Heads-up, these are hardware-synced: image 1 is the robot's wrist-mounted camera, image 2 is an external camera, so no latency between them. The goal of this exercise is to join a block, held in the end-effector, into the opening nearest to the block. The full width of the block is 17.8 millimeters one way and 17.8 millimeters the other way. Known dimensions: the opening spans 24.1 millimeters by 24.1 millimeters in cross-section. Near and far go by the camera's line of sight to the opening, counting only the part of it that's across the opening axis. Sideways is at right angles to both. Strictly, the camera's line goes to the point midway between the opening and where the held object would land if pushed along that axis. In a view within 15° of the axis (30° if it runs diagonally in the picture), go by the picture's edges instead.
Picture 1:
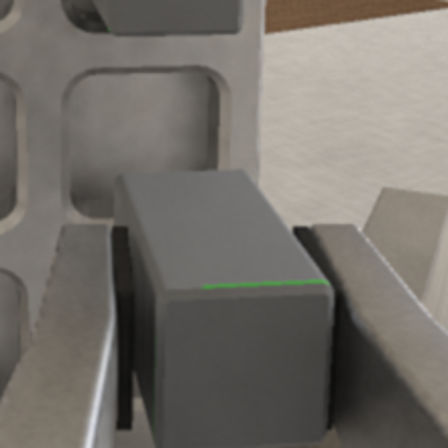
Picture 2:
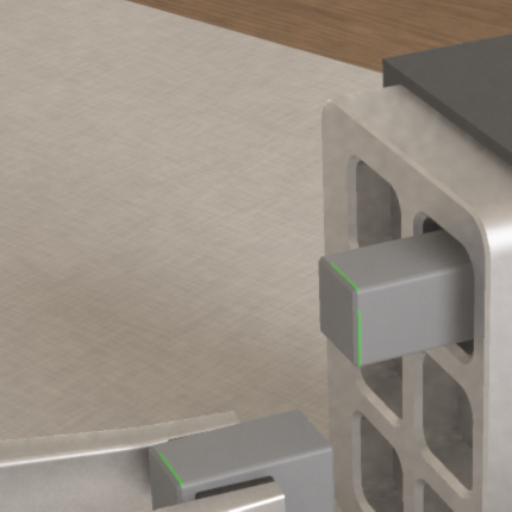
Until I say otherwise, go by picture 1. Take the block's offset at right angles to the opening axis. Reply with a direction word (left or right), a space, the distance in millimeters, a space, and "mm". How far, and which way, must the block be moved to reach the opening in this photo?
right 0.8 mm

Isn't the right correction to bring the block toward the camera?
Yes
